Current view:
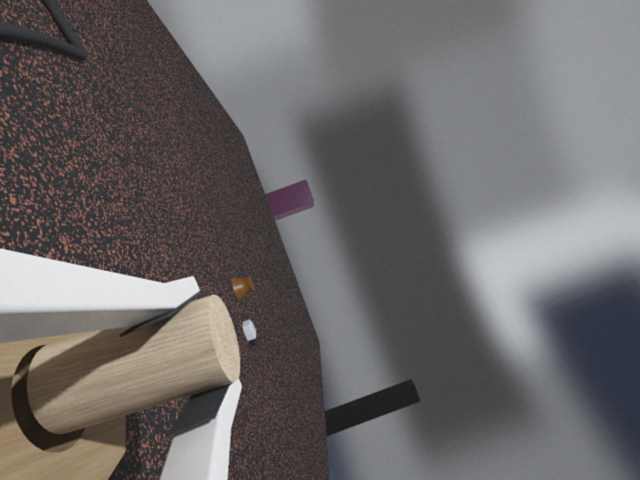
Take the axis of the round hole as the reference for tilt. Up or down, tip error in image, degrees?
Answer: Up 4°
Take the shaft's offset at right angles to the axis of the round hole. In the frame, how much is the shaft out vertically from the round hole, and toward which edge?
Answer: 2 mm, toward the top edge
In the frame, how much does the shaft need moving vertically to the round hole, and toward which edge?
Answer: 2 mm, toward the bottom edge
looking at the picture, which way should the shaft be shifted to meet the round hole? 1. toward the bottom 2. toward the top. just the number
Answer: 1
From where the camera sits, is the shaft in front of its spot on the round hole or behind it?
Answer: behind
